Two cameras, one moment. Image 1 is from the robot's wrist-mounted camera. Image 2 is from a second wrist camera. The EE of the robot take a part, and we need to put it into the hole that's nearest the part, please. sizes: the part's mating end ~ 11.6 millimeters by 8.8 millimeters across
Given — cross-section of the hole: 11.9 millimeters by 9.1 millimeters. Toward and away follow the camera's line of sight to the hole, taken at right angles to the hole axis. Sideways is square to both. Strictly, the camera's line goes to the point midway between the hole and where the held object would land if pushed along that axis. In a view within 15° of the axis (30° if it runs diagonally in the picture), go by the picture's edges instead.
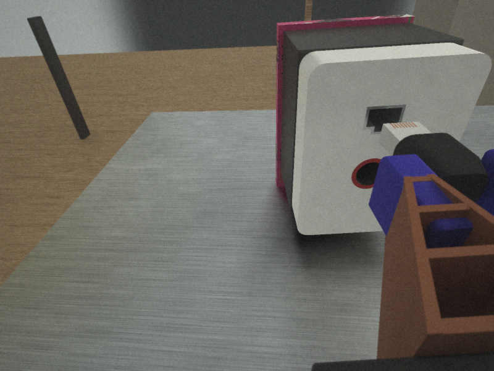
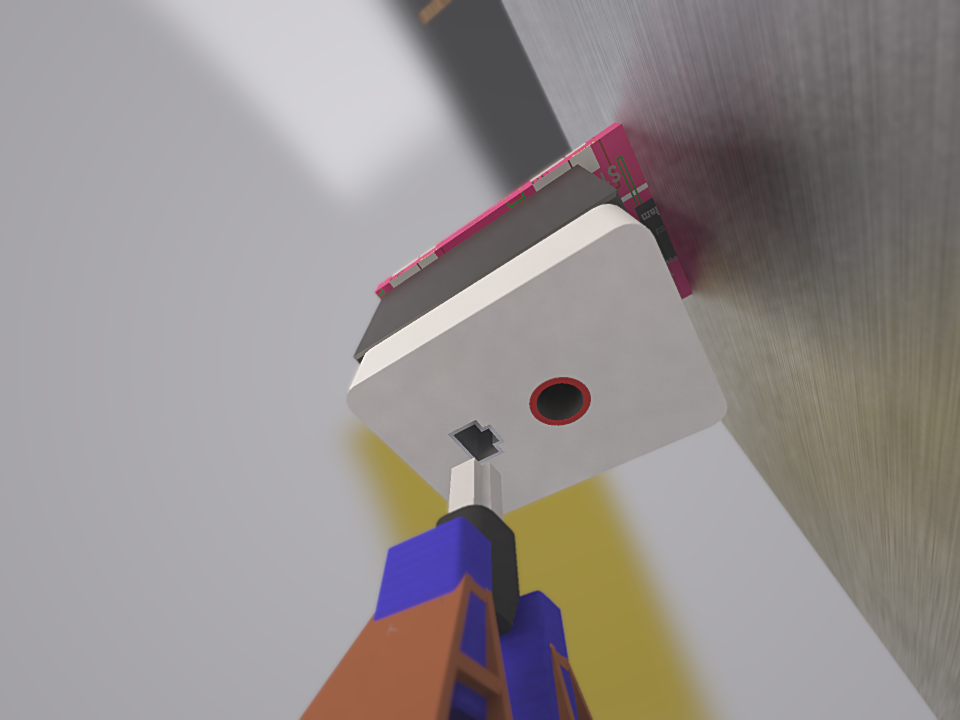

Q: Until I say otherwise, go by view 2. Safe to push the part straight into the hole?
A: Yes. It's lined up and straight, so slide it straight in.
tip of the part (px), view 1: [397, 131]
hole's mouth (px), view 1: [383, 117]
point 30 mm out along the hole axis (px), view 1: [425, 159]
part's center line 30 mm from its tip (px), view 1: [449, 183]
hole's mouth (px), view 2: [476, 443]
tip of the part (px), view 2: [476, 476]
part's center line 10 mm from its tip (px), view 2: [476, 510]
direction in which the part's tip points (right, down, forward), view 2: [0.00, -0.53, 0.85]
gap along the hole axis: 11.6 mm
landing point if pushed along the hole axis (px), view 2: [476, 443]
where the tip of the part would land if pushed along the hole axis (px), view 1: [384, 117]
